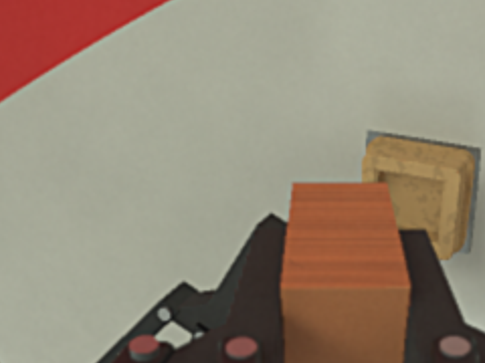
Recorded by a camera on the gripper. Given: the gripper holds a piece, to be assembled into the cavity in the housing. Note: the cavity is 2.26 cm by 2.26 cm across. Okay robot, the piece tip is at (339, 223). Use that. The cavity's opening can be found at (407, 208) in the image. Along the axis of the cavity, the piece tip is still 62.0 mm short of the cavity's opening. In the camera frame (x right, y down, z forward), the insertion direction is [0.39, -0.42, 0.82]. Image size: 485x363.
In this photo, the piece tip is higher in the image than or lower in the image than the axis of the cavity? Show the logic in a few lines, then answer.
Leading end at (339, 223), cavity at (407, 208)
Gap along the axis ≈ 62.0 mm
Pushed straight in, it lands at (410, 143)
Its miss has a component of 65.6 px toward the top of the picture
Scale that way ≈ 2.8 px/mm
Offset = 65.6 / 2.8 = 23.4 mm
Answer: Higher
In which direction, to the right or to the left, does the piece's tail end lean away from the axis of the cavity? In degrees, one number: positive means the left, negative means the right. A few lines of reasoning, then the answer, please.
Leading end at (339, 223)
30 mm back along its center line: (342, 292)
If it were straight, that would be at (283, 286)
The difference has a component of 55.7 px to the right
At about 4.72 px/mm, that's 55.7 / 4.72 = 11.8 mm
Its tail end leans asin(11.8 / 30) = 23° that way, so its leading end points to the left
Answer: -23
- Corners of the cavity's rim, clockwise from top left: (377, 172), (442, 184), (436, 244), (374, 231)
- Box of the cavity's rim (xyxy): [374, 172, 442, 244]
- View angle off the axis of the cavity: 29°
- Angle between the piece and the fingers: 0°
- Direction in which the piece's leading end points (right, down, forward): [0.00, -0.46, 0.89]
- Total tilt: 23°
